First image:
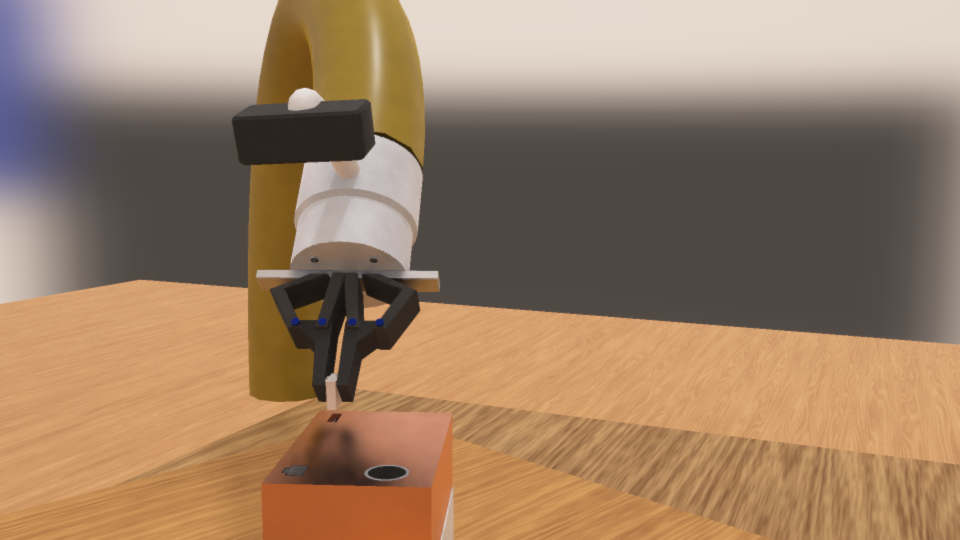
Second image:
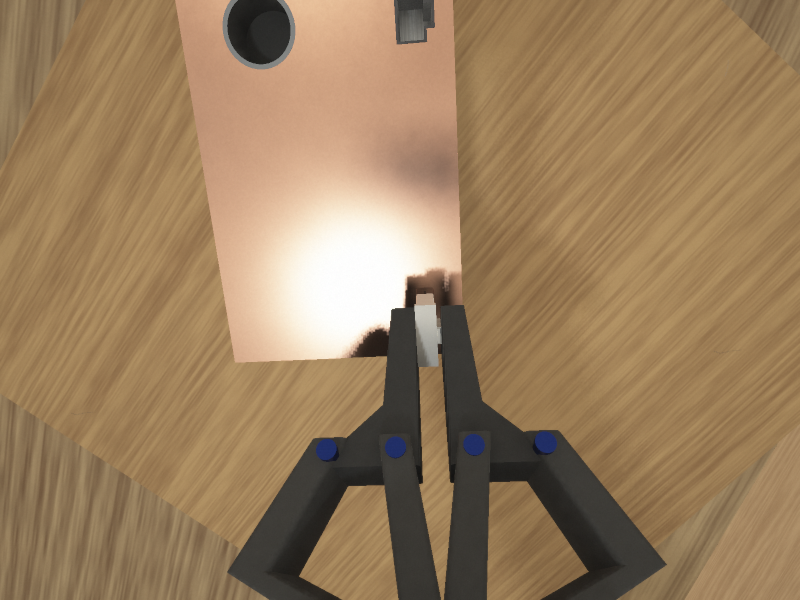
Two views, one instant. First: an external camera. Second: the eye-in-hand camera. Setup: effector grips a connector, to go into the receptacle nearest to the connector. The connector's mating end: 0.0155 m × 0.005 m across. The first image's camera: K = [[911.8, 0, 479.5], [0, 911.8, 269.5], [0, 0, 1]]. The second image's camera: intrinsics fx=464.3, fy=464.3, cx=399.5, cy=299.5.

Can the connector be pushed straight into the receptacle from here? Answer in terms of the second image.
Yes. It's lined up and straight, so guide it straight in.

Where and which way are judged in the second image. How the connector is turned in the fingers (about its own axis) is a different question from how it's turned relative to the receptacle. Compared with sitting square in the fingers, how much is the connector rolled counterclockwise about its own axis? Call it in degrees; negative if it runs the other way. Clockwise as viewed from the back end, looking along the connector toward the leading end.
0.0
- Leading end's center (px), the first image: (334, 406)
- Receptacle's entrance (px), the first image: (334, 417)
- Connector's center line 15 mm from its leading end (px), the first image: (333, 379)
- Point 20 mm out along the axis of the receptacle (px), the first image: (334, 381)
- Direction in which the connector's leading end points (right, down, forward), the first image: [0.00, 0.99, 0.14]
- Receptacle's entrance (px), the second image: (425, 312)
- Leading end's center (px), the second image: (426, 319)
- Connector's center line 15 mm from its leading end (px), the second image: (426, 335)
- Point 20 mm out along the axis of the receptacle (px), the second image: (426, 333)
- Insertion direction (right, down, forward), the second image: [0.05, -0.26, 0.97]
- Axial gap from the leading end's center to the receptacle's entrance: 6.5 mm
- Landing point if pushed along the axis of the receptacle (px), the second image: (425, 312)
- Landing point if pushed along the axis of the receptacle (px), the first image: (334, 417)

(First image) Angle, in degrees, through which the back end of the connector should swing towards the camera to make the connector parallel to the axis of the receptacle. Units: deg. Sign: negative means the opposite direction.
-0.4
